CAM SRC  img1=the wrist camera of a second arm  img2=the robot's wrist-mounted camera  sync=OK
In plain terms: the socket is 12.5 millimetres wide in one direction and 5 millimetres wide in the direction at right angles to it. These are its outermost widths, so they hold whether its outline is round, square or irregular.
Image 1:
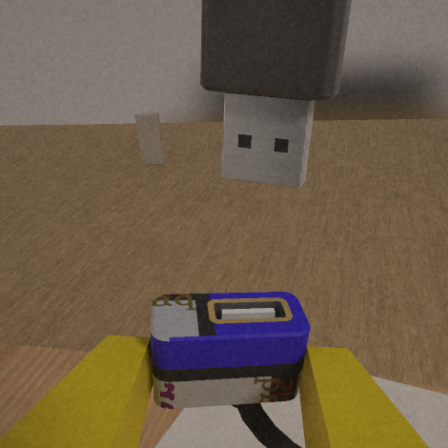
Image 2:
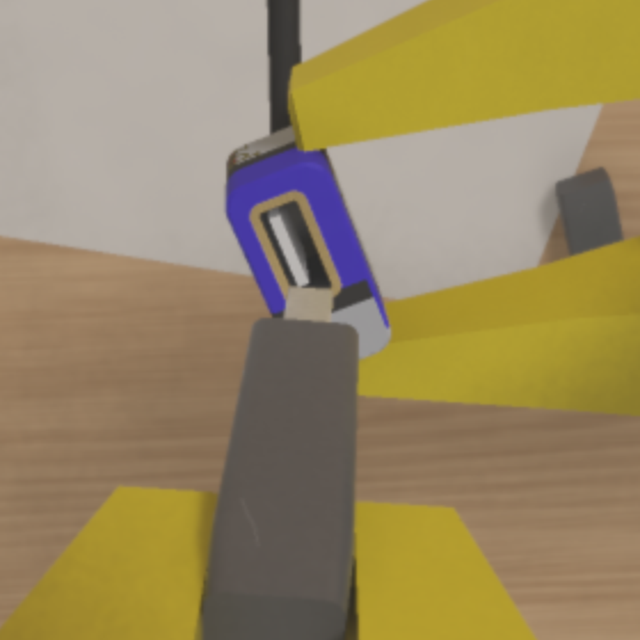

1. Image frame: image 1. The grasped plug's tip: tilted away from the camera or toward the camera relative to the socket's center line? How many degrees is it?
Toward, 6.3°

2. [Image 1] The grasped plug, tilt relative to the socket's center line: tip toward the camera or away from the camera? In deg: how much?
Toward, 6.3°

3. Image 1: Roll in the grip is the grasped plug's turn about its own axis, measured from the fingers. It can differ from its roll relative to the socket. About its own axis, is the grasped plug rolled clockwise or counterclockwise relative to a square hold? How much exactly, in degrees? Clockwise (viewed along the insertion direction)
0.0°

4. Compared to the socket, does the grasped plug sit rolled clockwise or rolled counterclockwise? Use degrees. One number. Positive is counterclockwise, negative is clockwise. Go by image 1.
-24.9

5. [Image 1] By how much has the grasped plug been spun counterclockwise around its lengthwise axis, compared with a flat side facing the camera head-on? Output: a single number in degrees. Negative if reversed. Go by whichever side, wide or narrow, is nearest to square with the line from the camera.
-12.6
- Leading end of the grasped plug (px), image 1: (263, 180)
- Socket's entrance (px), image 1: (249, 310)
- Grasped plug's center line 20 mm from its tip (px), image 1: (275, 27)
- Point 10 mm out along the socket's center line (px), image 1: (254, 261)
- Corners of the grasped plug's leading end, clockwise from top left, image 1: (220, 178), (229, 172), (305, 182), (300, 189)
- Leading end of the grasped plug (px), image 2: (307, 339)
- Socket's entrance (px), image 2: (296, 251)
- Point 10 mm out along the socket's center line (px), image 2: (300, 285)
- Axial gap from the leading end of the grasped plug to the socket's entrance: 23.9 mm
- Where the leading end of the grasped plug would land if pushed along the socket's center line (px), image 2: (296, 250)
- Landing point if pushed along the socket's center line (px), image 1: (250, 310)
